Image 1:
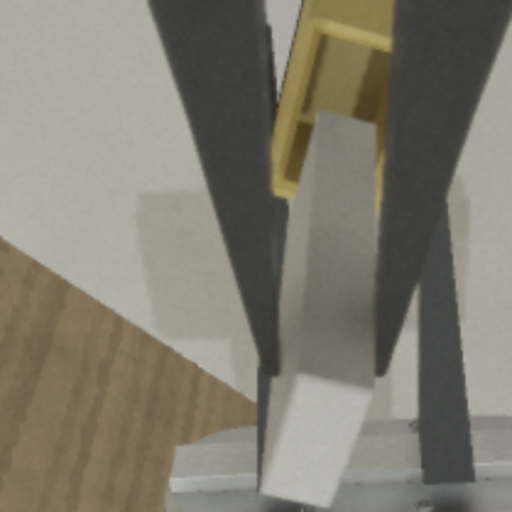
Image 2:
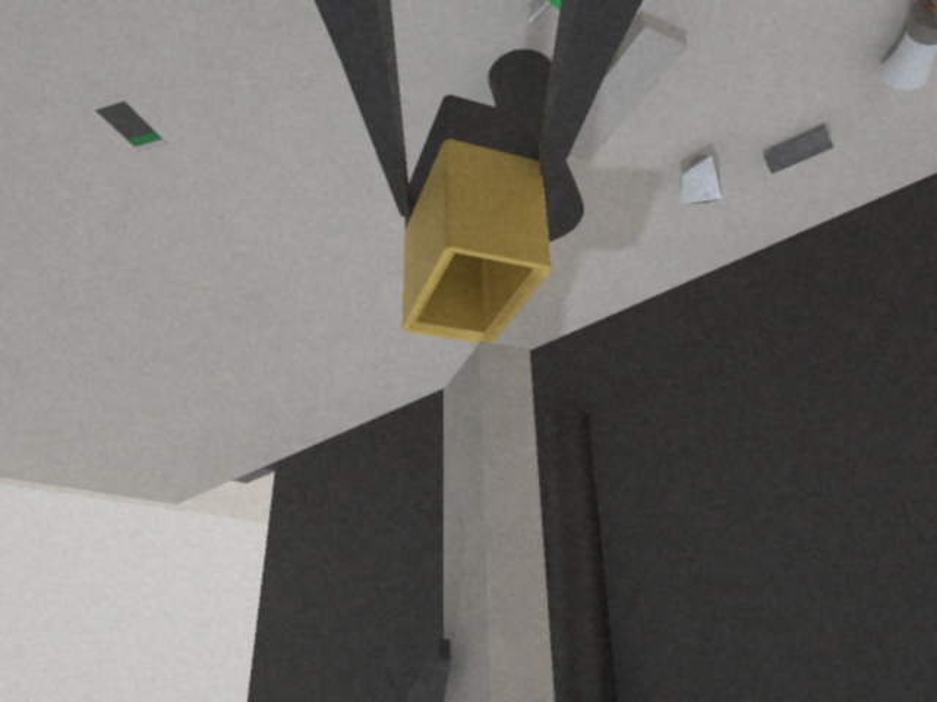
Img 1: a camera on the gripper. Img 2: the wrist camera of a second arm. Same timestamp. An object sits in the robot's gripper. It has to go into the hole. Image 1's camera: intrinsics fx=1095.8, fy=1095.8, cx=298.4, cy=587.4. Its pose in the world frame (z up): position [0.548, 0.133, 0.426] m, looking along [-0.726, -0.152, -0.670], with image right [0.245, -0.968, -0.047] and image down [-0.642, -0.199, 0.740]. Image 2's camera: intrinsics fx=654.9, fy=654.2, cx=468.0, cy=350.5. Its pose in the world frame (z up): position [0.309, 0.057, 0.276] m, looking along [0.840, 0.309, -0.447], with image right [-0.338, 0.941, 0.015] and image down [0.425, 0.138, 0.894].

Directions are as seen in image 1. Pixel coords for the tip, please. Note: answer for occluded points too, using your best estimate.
[330, 174]

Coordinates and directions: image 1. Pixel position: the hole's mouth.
[344, 125]

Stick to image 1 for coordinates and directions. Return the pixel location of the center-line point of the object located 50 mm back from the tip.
[322, 317]

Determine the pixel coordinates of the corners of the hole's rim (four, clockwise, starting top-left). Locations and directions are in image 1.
[320, 35], [412, 62], [365, 205], [282, 183]

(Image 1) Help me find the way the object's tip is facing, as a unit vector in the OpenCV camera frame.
[0.05, -0.75, 0.65]

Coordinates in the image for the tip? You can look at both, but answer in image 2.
[483, 368]

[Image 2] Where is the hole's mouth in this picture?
[471, 301]

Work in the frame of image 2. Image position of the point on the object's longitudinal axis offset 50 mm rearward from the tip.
[491, 590]

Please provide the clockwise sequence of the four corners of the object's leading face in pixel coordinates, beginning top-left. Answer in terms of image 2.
[481, 341], [525, 348], [486, 391], [446, 386]

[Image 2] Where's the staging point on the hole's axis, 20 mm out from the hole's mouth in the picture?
[473, 373]

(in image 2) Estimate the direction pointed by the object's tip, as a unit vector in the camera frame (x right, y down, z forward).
[-0.02, -0.89, 0.47]

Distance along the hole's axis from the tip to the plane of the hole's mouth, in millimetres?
19 mm

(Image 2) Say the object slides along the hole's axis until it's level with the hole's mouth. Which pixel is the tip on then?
[481, 299]

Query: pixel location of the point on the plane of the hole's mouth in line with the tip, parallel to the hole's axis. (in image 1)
[333, 129]

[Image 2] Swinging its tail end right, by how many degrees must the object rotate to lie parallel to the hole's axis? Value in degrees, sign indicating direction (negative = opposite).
0

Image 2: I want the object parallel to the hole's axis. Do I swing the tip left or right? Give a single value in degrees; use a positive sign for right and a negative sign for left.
0

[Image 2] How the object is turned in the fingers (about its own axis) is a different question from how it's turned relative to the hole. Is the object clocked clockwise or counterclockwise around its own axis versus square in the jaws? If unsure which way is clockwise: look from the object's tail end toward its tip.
clockwise

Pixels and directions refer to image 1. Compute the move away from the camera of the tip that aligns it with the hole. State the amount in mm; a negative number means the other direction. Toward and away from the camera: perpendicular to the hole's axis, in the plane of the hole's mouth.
-1

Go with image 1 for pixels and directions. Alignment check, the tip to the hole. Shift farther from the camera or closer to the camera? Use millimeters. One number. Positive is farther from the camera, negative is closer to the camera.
-1
